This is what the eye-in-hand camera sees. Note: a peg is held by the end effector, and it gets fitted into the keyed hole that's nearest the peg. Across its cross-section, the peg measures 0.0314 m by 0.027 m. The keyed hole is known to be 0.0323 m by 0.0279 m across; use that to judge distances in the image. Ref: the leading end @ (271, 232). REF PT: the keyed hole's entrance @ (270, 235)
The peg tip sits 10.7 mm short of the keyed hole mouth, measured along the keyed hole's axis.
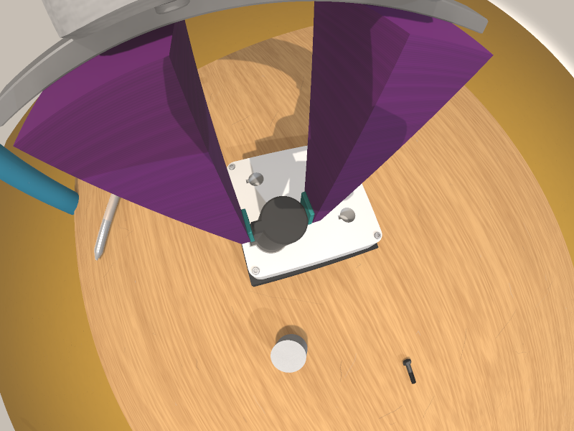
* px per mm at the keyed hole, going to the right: 1.2
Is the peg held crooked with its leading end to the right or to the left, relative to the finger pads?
left
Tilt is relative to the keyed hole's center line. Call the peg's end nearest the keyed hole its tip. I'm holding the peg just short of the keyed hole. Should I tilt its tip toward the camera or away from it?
Toward the camera.
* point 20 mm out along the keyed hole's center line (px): (270, 228)
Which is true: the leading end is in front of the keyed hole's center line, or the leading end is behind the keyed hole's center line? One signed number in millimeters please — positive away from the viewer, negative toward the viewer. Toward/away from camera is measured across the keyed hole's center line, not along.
-0.8
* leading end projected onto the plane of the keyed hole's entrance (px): (272, 236)
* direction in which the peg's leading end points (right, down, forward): [-0.19, 0.20, 0.96]
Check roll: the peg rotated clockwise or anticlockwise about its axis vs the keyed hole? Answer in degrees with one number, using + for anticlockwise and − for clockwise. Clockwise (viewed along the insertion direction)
+2
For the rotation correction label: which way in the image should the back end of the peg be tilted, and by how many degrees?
Left, 8°
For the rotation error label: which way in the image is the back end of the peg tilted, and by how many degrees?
Right, 8°
